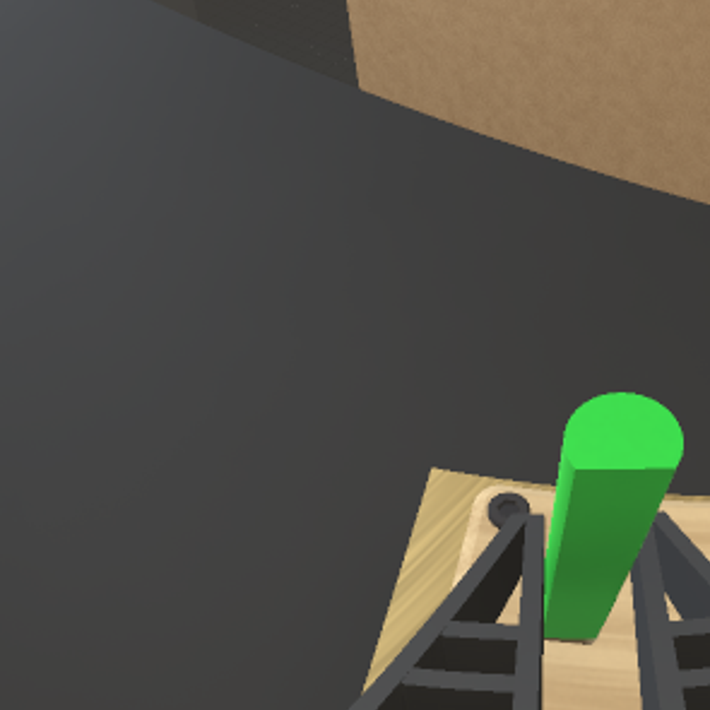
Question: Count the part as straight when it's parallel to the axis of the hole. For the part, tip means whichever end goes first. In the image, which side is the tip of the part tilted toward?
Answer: Left
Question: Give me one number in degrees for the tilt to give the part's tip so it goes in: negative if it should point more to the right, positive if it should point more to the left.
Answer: -4°
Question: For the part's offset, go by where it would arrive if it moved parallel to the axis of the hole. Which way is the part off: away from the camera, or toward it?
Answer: toward
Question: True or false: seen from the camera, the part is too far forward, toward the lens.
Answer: True
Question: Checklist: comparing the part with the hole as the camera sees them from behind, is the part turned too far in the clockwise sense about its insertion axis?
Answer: No
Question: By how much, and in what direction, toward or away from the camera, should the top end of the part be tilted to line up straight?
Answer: 3° away from the camera
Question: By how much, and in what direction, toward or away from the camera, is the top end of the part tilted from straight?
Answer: 3° toward the camera
